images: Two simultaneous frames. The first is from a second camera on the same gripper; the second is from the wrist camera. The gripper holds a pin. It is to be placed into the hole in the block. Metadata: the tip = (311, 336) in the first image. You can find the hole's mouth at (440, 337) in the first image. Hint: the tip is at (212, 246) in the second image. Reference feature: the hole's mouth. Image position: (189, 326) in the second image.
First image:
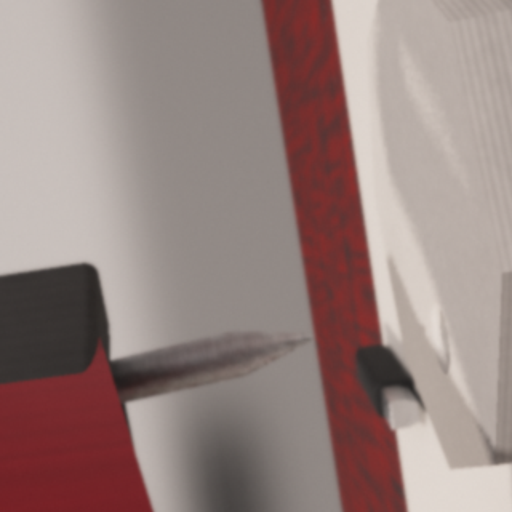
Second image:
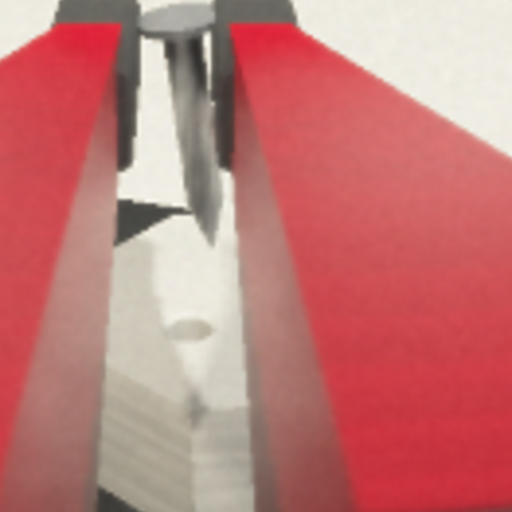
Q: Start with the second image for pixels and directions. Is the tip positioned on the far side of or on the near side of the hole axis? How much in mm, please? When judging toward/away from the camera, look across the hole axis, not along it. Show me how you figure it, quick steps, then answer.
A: The second image: tip at (212, 246), hole at (189, 326)
The first image: tip at (311, 336), hole at (440, 337)
Let g be the gap along the axis, d the offset away from the second image's camera, and s the offset to the right in the second image
s ≈ 3.1 mm
In the second image it looks 9.4 mm out along the axis: 0.82 g + 0.57 d - 0.01 s = 9.4
In the first image it looks -2.0 mm across the axis (down is positive): -0.65 d - 0.76 s = -2.0
Solving: g = 11.9 mm, d = -0.5 mm
Answer: 0.5 mm to the near side
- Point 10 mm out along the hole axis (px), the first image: (331, 355)
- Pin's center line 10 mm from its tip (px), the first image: (206, 361)
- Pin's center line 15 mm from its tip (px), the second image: (196, 133)
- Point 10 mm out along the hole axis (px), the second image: (186, 258)
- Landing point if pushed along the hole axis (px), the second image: (214, 327)
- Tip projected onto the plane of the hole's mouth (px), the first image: (441, 315)
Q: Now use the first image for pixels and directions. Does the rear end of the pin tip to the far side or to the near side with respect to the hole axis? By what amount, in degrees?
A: 4° to the far side
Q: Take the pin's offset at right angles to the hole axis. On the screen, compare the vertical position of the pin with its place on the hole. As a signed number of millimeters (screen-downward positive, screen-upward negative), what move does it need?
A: +2.0 mm
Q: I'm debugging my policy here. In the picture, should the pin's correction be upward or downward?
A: Downward
